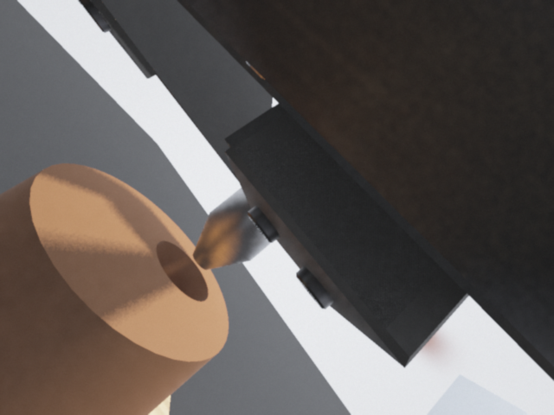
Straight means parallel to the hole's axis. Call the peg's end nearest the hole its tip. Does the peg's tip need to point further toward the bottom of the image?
No
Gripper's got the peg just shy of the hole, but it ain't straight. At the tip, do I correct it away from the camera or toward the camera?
Toward
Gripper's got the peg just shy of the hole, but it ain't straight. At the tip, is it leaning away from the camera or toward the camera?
Away
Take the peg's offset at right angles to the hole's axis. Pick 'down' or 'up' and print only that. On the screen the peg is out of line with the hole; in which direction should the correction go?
up
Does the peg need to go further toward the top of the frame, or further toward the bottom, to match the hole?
Further toward the top
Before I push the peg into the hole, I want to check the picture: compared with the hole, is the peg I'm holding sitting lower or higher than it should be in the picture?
lower
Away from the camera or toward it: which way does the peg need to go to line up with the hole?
toward
